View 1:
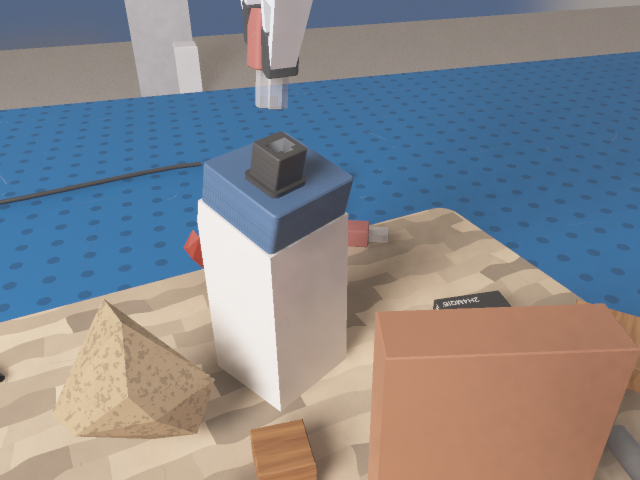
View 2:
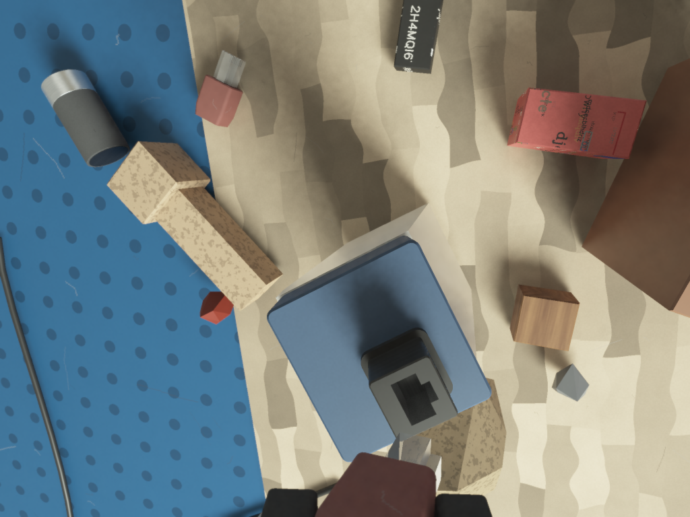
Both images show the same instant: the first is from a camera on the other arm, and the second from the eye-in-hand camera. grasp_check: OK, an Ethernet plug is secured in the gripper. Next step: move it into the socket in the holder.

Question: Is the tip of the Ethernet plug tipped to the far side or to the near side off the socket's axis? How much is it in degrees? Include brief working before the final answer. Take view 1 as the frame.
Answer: Tip at [271, 107]
10 mm back along its center line: [272, 82]
If it were straight, that would be at [274, 84]
The difference has a component of 3.8 px to the far side
At about 1.14 px/mm, that's 3.8 / 1.14 = 3.3 mm
Its back end leans asin(3.3 / 10) = 19° that way, so its tip points to the near side
Final answer: Near side, 19°
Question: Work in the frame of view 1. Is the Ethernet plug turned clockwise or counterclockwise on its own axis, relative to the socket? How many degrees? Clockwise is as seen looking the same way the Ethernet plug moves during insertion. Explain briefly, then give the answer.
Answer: Across its tip, its midline runs from [257, 107] to [284, 107]
Matched to the socket, that would run from [260, 108] to [281, 106]
So it's rolled about 27° clockwise
Final answer: Clockwise, 27°
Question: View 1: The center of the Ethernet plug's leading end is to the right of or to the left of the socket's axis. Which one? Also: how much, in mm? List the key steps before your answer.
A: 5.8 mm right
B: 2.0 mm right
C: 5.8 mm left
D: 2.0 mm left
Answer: Tip at [271, 107], socket at [280, 145]
Gap along the axis ≈ 17.2 mm
Pushed straight in, it lands at [266, 143]
Its miss has a component of 13.7 px left
Scale that way ≈ 2.36 px/mm
Offset = 13.7 / 2.36 = 5.8 mm
Final answer: C
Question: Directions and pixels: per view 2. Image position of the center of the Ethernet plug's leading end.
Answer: [414, 461]
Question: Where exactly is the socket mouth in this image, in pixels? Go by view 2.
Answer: [413, 399]
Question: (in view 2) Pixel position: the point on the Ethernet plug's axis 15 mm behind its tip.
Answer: [394, 504]
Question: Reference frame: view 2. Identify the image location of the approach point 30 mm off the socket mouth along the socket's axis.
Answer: [433, 473]
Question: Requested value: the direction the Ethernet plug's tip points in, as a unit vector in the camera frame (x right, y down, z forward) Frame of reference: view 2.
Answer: [0.38, -0.08, 0.92]
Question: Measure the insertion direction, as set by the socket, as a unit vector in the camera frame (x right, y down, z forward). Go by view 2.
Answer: [0.03, -0.12, 0.99]
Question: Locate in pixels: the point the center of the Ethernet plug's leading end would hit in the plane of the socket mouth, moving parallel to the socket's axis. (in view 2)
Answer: [406, 421]
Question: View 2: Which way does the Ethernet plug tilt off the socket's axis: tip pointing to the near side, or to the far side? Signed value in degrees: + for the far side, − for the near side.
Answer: 7
